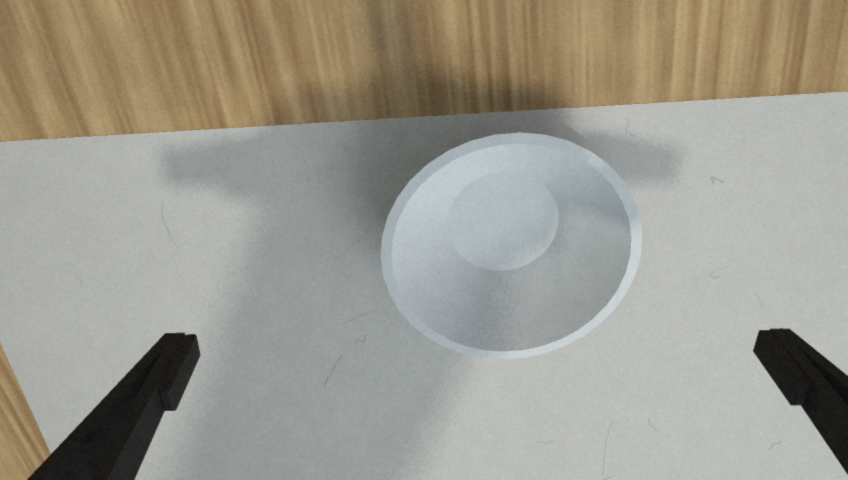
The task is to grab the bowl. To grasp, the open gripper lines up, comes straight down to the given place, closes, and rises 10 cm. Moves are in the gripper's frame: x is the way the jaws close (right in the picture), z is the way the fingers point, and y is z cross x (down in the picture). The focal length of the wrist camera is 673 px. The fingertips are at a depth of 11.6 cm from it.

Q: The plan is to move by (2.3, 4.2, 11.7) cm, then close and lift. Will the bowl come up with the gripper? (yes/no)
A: yes

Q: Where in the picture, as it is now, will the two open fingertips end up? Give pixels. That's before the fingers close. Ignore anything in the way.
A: (377, 234) and (648, 232)

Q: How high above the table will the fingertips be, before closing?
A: 0.9 cm

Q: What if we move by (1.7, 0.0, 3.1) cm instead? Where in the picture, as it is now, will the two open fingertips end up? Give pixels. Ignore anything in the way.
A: (320, 253) and (770, 250)

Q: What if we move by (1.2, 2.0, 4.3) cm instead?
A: (311, 297) and (705, 294)

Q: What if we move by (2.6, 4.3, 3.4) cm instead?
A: (371, 395) and (756, 392)

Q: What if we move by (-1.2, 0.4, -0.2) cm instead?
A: (130, 366) and (684, 362)

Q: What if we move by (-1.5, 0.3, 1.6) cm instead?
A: (149, 303) and (640, 299)

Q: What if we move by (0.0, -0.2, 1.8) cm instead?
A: (223, 276) and (716, 272)

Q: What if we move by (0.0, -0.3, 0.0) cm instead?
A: (196, 331) and (758, 327)

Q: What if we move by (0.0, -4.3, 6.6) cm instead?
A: (250, 11) and (671, 9)
